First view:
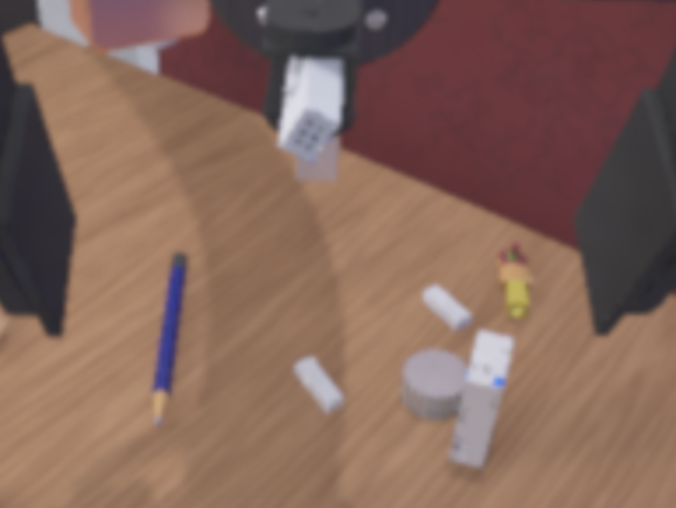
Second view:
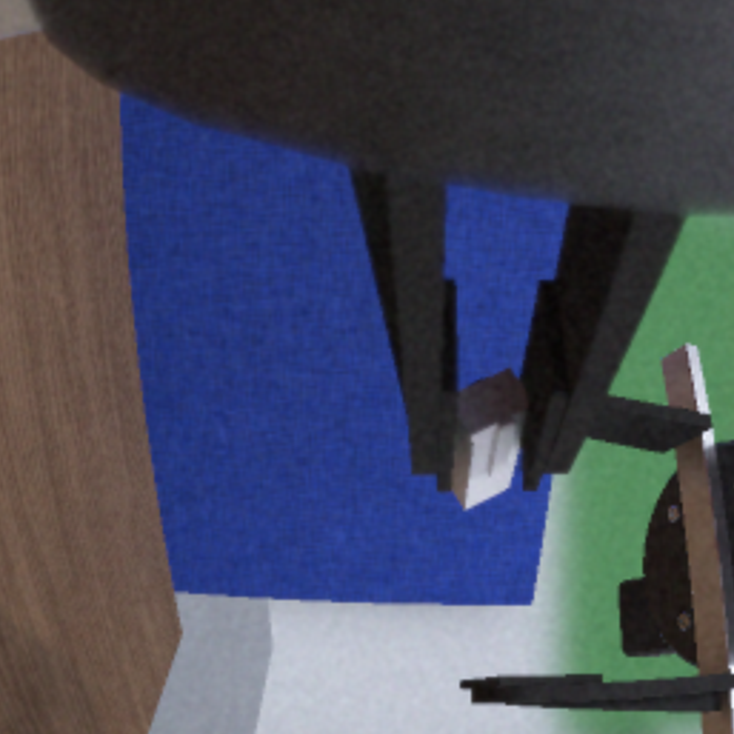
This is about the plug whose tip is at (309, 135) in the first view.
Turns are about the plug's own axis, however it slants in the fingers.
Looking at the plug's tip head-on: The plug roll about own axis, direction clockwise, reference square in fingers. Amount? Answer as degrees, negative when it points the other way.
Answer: 29

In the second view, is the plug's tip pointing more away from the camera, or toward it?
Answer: Away

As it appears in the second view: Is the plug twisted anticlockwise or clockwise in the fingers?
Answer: Anticlockwise

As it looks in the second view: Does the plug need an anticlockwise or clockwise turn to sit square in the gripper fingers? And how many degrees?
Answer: Clockwise, 29 degrees

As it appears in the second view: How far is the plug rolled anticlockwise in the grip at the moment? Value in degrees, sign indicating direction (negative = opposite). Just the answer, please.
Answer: 29
